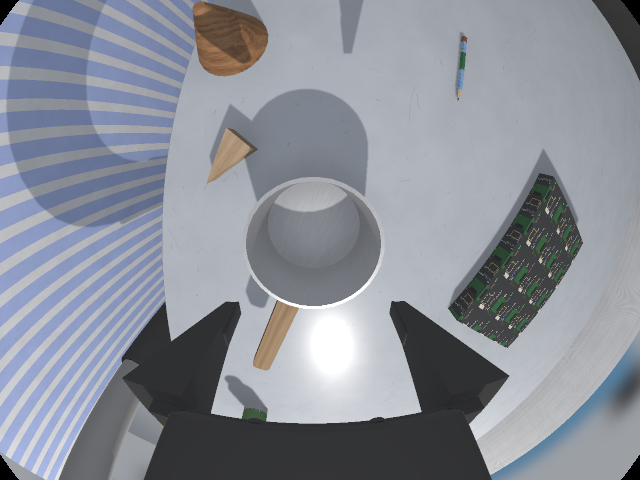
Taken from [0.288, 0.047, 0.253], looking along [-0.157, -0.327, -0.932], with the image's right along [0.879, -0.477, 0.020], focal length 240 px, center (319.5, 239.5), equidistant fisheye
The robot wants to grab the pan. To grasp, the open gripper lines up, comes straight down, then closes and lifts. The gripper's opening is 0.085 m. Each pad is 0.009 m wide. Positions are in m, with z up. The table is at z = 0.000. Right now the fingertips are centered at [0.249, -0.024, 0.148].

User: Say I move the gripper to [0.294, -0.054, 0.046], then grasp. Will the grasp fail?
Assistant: No

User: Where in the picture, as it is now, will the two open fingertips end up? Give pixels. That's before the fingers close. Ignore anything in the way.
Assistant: [326, 245] and [412, 244]

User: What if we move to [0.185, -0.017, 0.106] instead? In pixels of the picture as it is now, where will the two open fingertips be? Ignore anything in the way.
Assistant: [191, 295] and [292, 300]

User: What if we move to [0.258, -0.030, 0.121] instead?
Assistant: [267, 283] and [394, 281]
